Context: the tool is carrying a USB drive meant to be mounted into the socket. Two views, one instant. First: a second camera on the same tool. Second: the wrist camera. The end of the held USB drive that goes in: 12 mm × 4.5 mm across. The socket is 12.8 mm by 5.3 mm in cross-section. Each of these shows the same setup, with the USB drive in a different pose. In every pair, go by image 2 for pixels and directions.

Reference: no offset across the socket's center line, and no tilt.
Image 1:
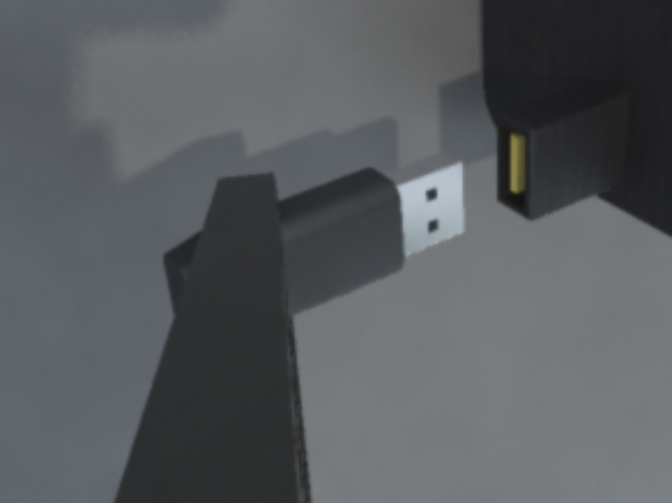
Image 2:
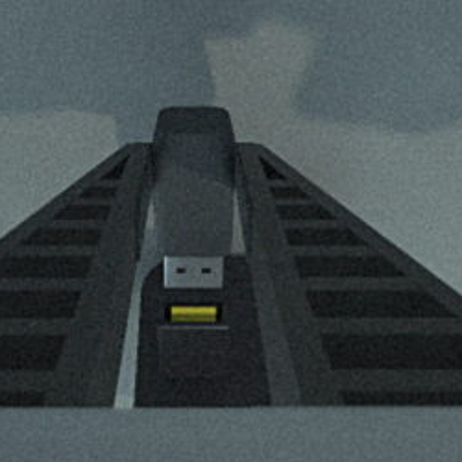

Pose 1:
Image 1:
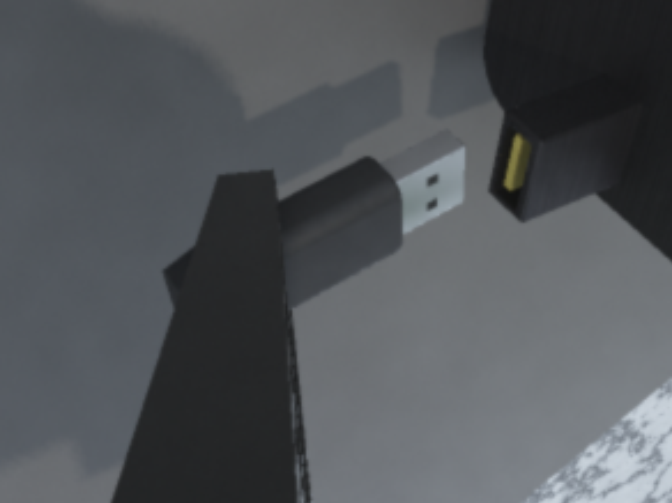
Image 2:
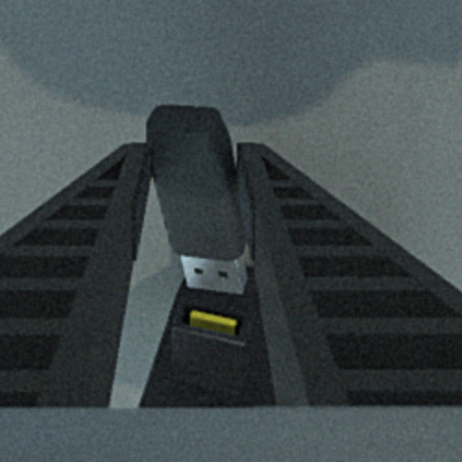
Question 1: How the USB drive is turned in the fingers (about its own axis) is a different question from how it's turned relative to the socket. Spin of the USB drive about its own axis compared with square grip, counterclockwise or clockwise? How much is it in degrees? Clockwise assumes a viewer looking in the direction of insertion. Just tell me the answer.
17 deg clockwise
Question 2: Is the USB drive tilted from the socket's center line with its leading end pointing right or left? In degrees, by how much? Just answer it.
9 deg right
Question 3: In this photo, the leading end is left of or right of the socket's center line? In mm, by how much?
1 mm right
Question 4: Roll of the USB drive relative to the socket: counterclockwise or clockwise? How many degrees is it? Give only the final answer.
2 deg clockwise
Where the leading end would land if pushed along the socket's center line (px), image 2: (217, 302)
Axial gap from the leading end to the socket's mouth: 7 mm

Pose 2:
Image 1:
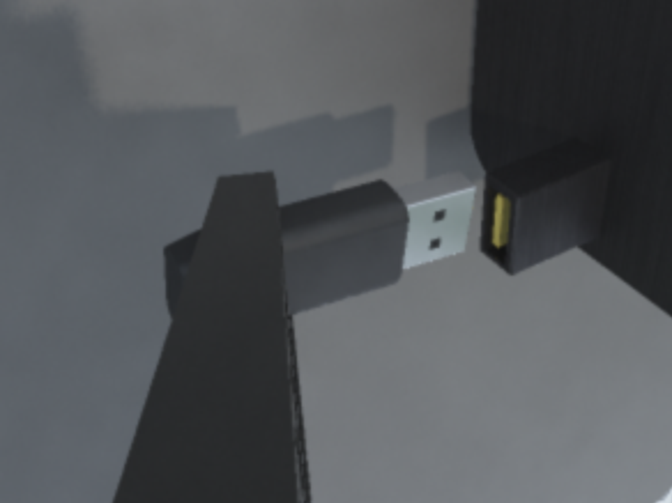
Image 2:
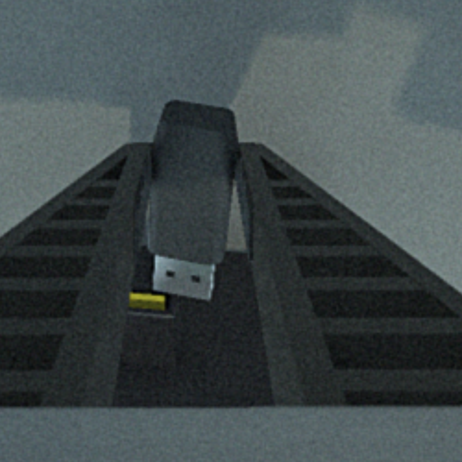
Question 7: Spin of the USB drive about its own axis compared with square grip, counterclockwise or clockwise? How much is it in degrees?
11 deg clockwise
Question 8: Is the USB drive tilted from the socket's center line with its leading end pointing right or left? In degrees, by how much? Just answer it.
4 deg left
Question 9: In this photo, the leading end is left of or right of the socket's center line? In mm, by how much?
9 mm right
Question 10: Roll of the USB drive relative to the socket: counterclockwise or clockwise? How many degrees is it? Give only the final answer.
4 deg clockwise
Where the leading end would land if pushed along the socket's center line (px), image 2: (183, 318)
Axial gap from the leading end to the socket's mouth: 11 mm

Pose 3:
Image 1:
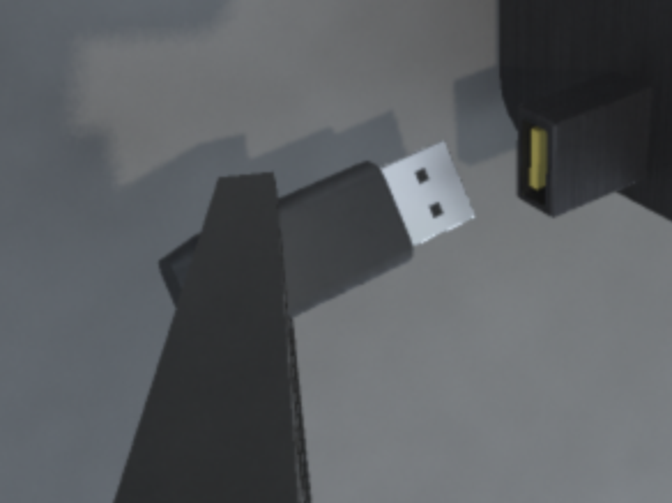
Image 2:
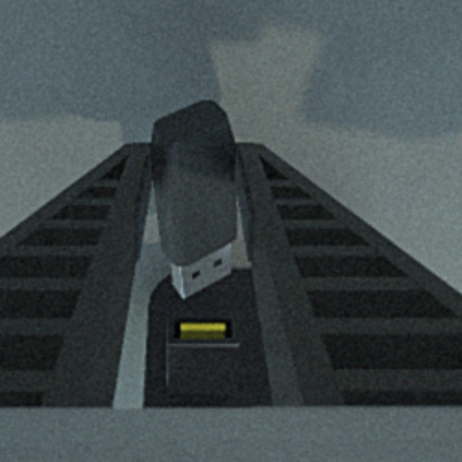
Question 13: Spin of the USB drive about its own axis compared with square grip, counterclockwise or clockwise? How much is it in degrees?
31 deg counterclockwise
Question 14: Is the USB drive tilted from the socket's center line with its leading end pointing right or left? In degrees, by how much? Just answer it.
3 deg right
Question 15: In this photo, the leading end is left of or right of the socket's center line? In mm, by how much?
0 mm
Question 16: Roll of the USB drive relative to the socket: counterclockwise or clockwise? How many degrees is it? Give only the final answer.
31 deg counterclockwise
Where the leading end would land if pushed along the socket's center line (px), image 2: (202, 313)
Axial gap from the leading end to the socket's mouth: 12 mm

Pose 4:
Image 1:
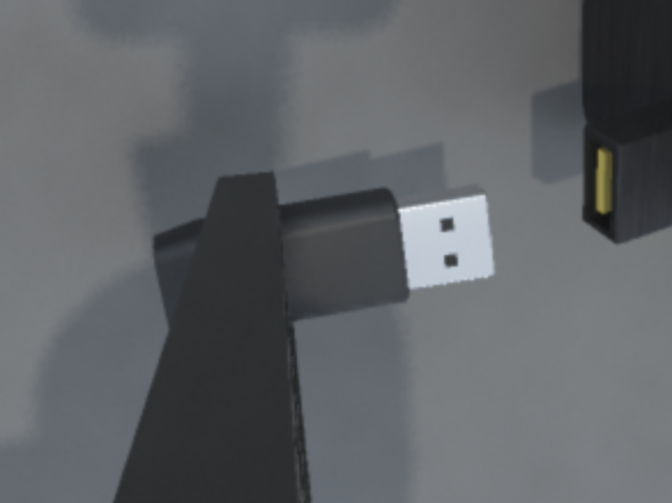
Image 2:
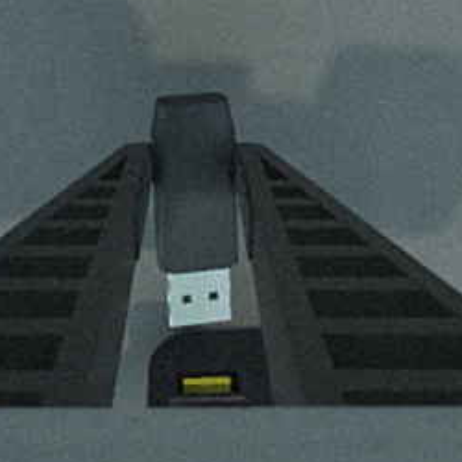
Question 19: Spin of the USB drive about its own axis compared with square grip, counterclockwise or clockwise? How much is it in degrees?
10 deg counterclockwise
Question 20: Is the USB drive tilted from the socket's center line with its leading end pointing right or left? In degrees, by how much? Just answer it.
1 deg right
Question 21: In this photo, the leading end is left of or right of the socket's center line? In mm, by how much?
2 mm left
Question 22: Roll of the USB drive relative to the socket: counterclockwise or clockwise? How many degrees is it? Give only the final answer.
9 deg counterclockwise
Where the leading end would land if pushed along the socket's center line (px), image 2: (199, 379)
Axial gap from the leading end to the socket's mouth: 17 mm

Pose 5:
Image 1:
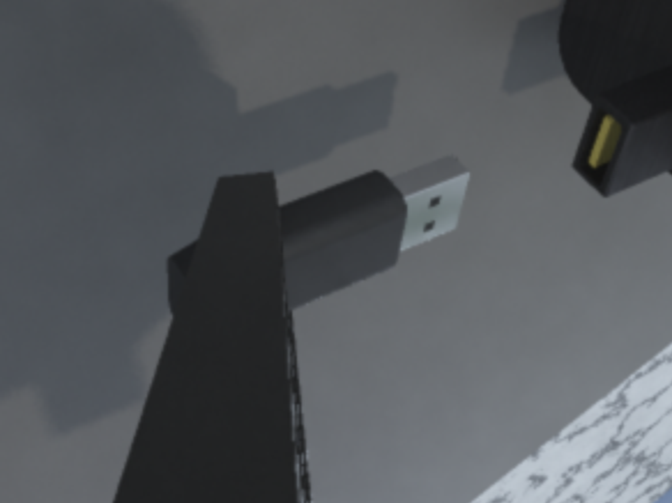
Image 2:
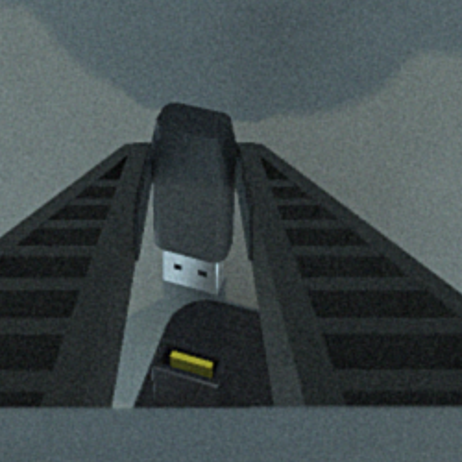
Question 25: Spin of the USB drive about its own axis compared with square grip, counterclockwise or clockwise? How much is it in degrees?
19 deg clockwise
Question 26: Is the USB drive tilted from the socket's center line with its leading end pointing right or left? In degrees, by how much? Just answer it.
0 deg
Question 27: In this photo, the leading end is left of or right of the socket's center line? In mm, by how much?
1 mm right
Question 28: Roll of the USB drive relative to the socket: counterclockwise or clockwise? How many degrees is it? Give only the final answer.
0 deg
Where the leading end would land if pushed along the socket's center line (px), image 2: (193, 351)
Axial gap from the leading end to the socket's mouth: 26 mm
